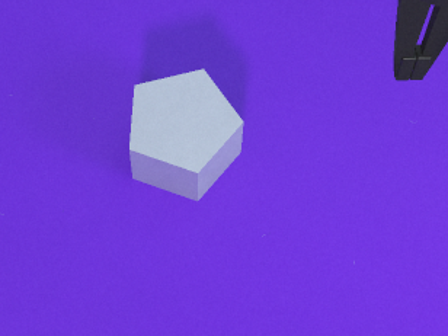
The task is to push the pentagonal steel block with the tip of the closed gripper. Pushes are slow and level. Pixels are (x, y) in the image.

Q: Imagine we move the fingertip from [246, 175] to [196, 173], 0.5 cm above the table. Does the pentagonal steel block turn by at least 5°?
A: Yes.
